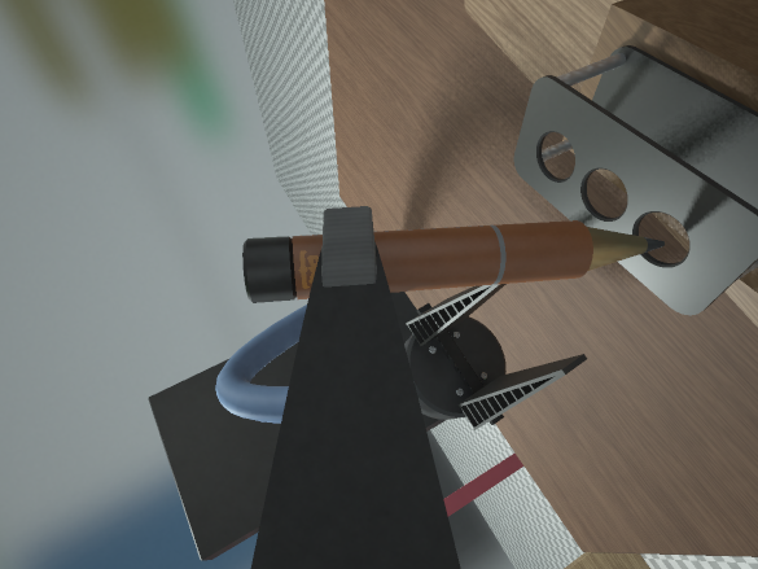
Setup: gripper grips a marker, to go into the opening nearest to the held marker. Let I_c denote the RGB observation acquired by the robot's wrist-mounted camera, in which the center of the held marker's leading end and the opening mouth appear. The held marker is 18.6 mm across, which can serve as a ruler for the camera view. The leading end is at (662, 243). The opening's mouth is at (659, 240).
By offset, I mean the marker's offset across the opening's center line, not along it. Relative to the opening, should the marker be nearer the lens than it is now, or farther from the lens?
Farther

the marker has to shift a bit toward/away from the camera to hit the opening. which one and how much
away, 3.9 mm

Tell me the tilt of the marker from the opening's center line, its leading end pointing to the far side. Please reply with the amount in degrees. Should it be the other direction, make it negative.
-1

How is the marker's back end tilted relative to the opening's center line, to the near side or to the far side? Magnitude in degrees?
far side, 1°

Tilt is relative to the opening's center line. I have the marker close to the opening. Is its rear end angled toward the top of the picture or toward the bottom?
Top
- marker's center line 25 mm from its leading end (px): (594, 248)
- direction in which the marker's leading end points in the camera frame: [0.98, -0.08, 0.16]
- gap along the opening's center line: 3.9 mm
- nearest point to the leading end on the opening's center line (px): (651, 244)
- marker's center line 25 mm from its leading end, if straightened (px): (607, 274)
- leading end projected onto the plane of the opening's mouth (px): (670, 239)
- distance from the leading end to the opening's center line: 4.2 mm
